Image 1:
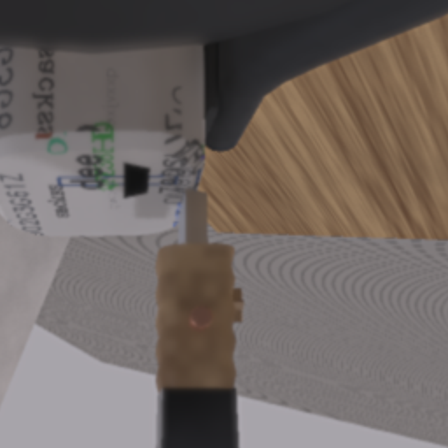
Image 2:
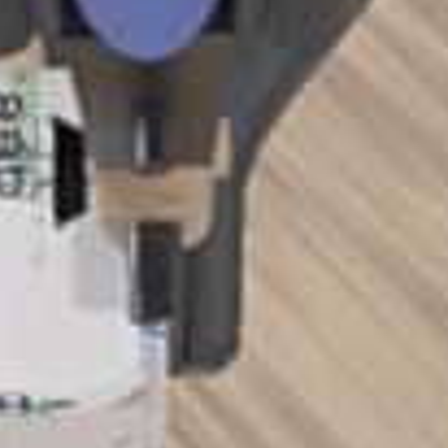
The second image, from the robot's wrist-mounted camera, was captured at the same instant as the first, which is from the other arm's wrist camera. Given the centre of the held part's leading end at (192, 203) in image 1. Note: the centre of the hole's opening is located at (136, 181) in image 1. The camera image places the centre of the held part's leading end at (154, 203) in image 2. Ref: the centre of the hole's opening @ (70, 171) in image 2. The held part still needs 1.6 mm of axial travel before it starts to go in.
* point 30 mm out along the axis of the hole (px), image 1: (136, 415)
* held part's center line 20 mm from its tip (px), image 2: (151, 120)
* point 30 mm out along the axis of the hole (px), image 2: (44, 28)
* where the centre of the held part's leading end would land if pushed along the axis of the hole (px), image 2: (154, 208)
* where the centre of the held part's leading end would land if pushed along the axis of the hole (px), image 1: (192, 192)

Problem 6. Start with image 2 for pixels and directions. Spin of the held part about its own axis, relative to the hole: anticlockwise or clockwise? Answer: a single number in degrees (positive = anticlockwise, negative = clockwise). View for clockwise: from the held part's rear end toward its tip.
0

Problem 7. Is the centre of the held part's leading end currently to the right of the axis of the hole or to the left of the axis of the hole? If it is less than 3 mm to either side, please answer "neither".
right

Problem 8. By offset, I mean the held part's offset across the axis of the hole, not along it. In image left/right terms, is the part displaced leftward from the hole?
No

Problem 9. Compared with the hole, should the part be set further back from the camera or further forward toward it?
Further back
